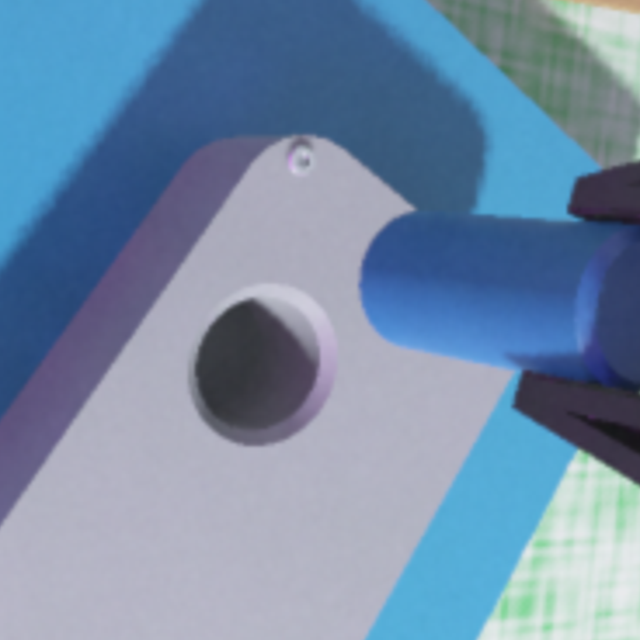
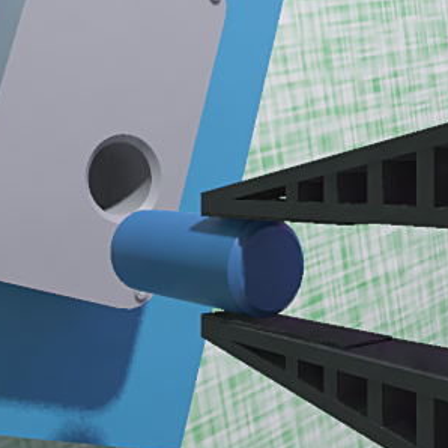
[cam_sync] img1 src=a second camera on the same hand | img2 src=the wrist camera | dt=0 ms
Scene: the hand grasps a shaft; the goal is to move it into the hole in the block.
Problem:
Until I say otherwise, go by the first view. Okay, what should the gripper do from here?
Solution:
Shift the shaft 15.2 mm down in the image and 8.6 mm closer to the camera. Then slide it straight in.
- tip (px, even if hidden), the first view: [412, 278]
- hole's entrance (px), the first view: [265, 364]
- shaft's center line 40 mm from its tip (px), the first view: [614, 306]
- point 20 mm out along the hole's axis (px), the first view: [335, 383]
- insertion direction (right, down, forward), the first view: [-0.63, 0.00, 0.78]
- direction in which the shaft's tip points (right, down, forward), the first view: [-0.66, -0.01, 0.75]
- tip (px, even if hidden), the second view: [142, 249]
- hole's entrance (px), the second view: [124, 178]
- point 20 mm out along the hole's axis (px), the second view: [170, 179]
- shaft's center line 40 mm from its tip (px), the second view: [254, 265]
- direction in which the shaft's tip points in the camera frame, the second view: [-0.60, 0.00, 0.80]
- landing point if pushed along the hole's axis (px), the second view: [100, 244]
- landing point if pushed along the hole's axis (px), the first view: [342, 269]

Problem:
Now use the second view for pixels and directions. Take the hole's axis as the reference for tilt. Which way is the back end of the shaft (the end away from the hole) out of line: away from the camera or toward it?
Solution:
Toward it

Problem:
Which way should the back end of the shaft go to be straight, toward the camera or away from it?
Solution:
Away from the camera, by 2°.
